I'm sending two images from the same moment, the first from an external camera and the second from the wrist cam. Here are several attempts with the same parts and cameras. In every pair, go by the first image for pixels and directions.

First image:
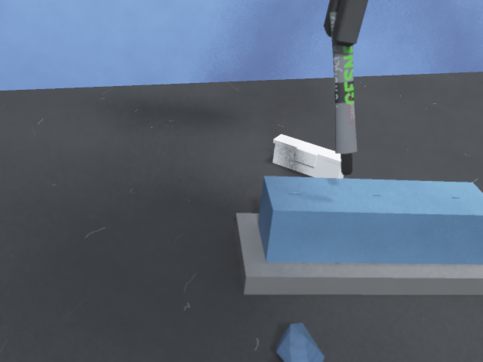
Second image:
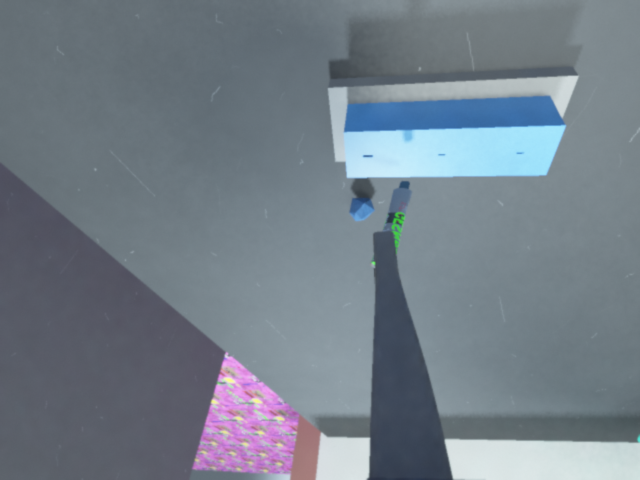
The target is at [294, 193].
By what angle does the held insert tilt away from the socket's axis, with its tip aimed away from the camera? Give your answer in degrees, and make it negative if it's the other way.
-8
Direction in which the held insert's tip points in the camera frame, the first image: [0.10, 0.94, 0.33]

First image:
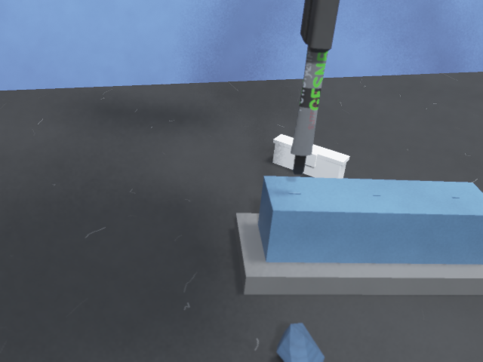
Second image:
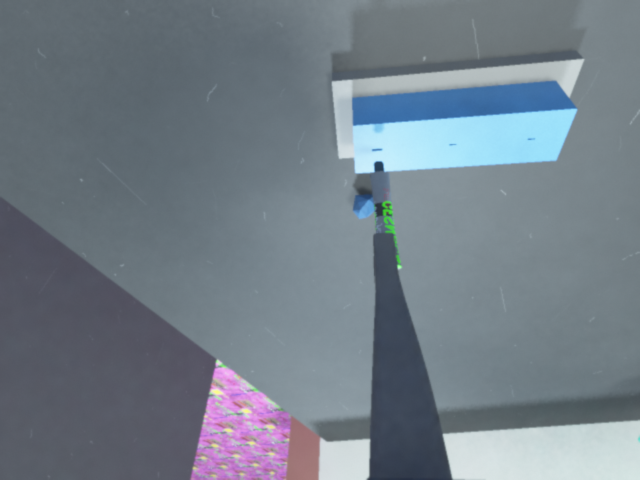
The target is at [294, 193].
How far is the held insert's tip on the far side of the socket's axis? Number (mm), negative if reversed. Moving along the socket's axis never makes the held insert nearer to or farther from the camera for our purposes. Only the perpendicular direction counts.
0.0
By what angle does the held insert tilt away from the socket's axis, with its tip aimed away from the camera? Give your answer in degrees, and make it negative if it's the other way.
0
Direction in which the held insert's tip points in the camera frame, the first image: [-0.09, 0.87, 0.49]

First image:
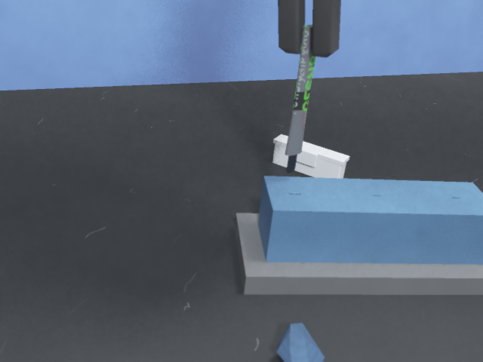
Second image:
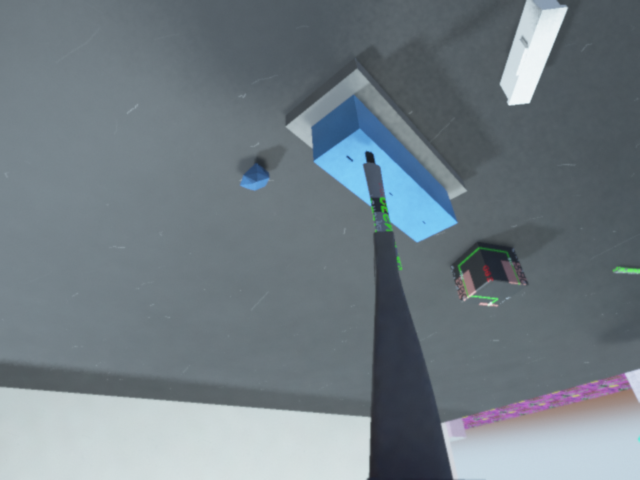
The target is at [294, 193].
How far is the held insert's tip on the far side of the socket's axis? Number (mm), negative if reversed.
9.6
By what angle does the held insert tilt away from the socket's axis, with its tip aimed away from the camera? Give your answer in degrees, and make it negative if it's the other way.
0
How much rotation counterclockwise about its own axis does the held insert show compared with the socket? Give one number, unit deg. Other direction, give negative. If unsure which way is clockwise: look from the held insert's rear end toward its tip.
29
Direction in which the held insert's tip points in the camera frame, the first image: [-0.09, 0.87, 0.49]

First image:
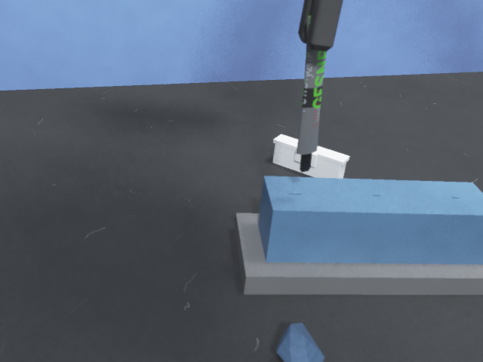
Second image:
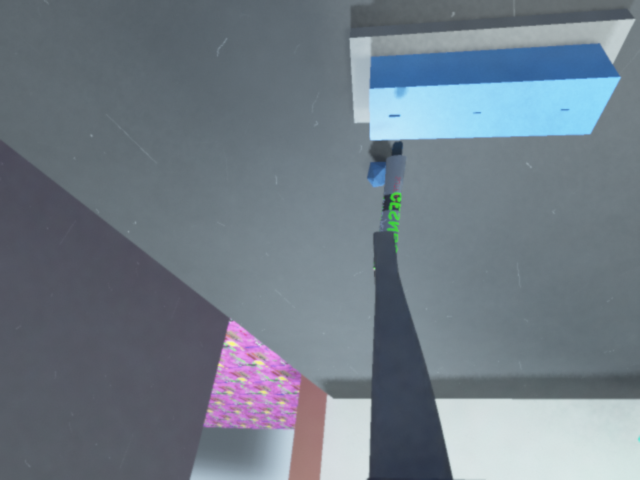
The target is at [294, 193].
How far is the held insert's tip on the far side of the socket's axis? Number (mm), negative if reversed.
-3.3
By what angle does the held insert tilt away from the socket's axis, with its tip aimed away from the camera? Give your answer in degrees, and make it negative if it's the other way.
8
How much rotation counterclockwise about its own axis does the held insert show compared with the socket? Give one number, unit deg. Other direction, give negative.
14
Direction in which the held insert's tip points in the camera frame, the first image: [-0.01, 0.80, 0.59]
